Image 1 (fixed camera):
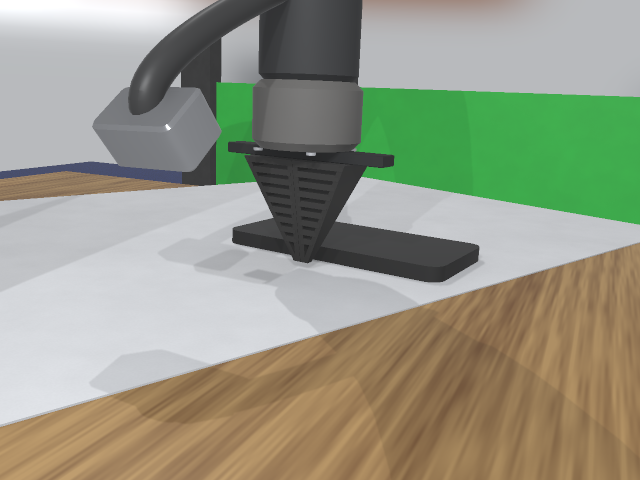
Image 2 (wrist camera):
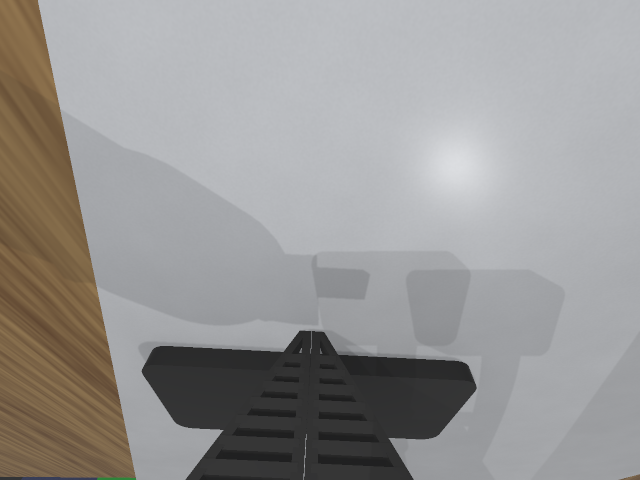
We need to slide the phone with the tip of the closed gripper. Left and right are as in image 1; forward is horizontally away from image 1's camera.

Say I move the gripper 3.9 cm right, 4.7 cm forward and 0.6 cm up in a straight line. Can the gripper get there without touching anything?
No
